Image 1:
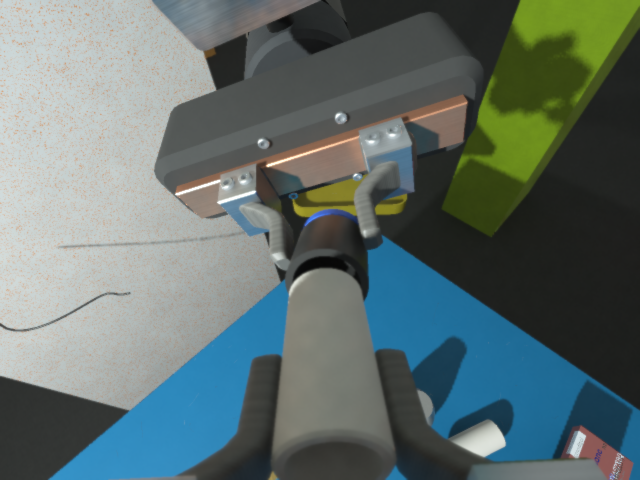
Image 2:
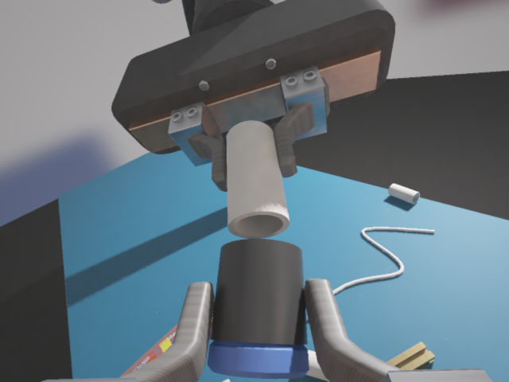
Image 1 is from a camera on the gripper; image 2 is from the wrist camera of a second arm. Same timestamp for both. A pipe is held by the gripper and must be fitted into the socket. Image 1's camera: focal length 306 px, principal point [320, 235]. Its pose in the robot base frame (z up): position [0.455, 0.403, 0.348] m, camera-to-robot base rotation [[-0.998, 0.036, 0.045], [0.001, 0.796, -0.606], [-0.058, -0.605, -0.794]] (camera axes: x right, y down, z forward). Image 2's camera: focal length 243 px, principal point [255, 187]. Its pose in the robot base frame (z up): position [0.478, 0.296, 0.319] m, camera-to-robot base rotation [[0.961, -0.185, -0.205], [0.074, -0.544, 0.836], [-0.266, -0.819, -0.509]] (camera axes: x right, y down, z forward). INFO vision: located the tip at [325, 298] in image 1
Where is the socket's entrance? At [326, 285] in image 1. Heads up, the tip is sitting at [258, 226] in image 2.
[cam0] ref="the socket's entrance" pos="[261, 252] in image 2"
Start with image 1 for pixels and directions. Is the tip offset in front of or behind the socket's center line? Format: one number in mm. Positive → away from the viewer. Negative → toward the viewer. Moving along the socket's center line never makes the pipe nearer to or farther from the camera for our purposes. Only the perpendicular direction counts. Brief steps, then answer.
Image 1: tip at [325, 298], socket at [326, 285]
Image 2: tip at [258, 226], socket at [261, 252]
Let g be the gap along the axis, d the offset away from image 1's camera, and s the offset to the right in image 1
s ≈ 0.3 mm
In image 1 it looks 3.9 mm out along the axis: 0.61 g + 0.79 d = 3.9
In image 2 it looks 9.0 mm out along the axis: 0.96 g - 0.26 d - 0.12 s = 9.0
Solving: g = 8.9 mm, d = -1.9 mm
Answer: -1.9

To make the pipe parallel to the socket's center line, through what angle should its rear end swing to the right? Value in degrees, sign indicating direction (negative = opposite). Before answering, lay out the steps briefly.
Tip at [325, 298]
30 mm back along its center line: [329, 388]
If it were straight, that would be at [311, 386]
The difference has a component of 18.4 px to the right
At about 4.55 px/mm, that's 18.4 / 4.55 = 4.0 mm
Its rear end leans asin(4.0 / 30) = 8° that way, so its tip points to the left
Answer: -8
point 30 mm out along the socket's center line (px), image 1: [314, 358]
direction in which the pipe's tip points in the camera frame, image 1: [-0.02, -0.49, 0.87]
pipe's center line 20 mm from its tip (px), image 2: [254, 182]
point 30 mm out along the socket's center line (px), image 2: [263, 180]
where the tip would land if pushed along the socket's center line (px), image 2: [258, 250]
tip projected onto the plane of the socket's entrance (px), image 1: [328, 280]
